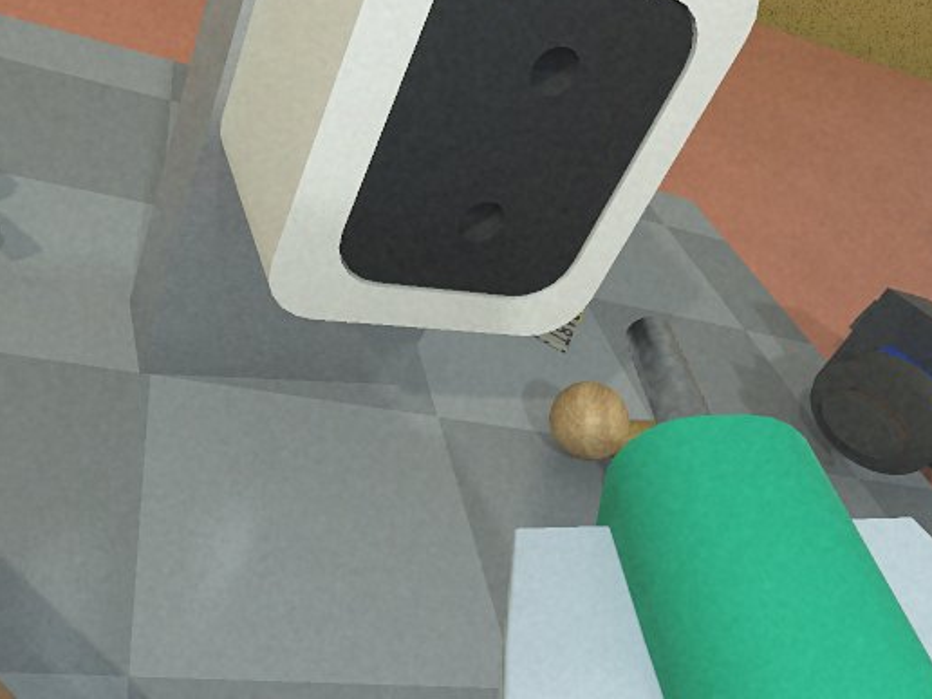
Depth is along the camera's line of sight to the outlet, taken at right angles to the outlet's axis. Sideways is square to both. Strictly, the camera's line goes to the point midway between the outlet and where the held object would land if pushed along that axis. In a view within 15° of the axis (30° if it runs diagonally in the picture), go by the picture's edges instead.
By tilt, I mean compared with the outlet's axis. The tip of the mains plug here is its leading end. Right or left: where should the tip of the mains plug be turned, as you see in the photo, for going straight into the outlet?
left
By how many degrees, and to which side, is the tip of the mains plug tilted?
11° to the right
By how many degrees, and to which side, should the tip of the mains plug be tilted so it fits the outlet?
11° to the left
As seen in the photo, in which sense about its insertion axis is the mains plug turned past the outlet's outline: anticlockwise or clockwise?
anticlockwise
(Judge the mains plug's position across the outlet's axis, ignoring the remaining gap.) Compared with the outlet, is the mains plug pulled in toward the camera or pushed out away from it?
Pushed out
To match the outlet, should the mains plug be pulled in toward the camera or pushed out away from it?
Pulled in
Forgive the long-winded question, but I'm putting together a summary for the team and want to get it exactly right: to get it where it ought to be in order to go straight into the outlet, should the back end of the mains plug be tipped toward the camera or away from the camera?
Away
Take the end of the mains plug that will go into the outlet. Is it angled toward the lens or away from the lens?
Away from the lens
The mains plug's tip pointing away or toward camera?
away
